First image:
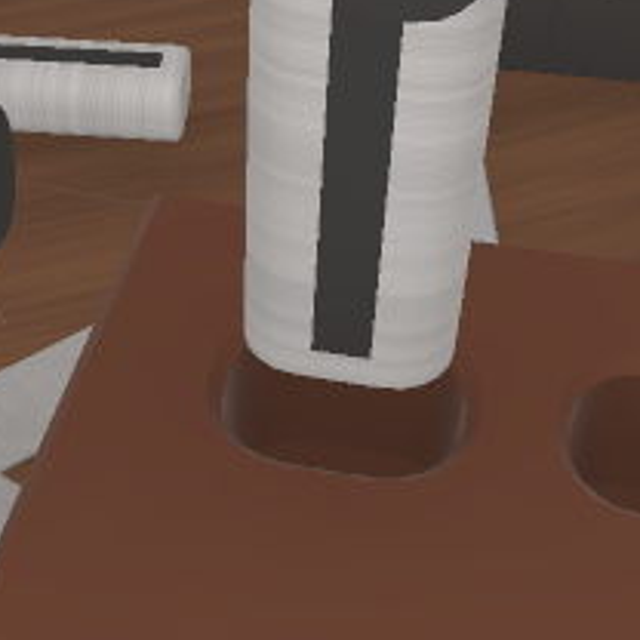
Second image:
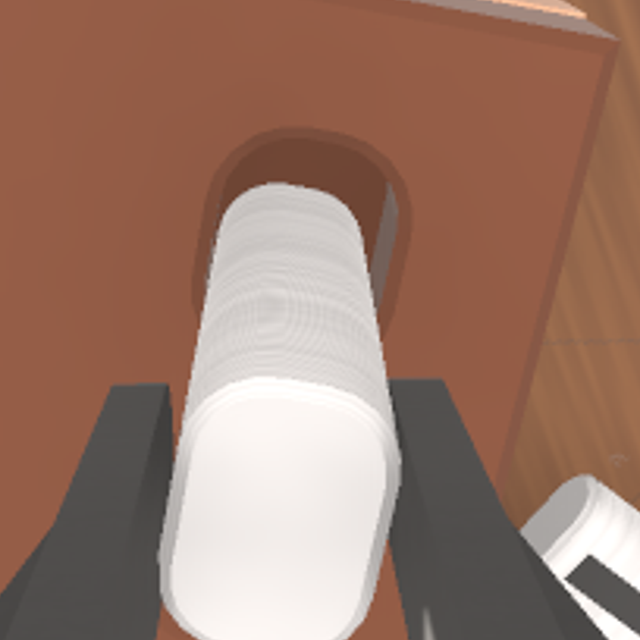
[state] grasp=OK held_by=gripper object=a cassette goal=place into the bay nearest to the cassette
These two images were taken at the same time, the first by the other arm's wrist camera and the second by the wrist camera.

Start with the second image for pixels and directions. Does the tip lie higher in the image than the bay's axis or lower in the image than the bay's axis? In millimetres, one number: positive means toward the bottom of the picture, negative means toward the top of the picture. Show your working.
Tip at [282, 279], bay at [300, 256]
Gap along the axis ≈ 11.2 mm
Pushed straight in, it lands at [282, 255]
Its miss has a component of 1.3 px toward the top of the picture
Scale that way ≈ 7.87 px/mm
Offset = 1.3 / 7.87 = 0.2 mm
Answer: -0.2

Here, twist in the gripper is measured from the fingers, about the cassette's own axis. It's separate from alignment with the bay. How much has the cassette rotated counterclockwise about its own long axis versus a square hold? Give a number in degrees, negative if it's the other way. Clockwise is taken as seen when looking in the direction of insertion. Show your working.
Across its tip, its midline runs from [221, 268] to [342, 290]
Square in the fingers, that would run from [220, 280] to [344, 278]
So it's rolled about 12° clockwise
Answer: -12
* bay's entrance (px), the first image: [345, 389]
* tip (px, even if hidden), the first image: [350, 334]
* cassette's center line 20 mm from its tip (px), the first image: [362, 190]
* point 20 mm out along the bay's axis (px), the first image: [356, 260]
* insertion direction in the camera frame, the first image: [-0.05, 0.83, 0.56]
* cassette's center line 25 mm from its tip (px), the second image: [280, 345]
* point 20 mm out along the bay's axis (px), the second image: [301, 302]
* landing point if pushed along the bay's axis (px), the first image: [344, 403]
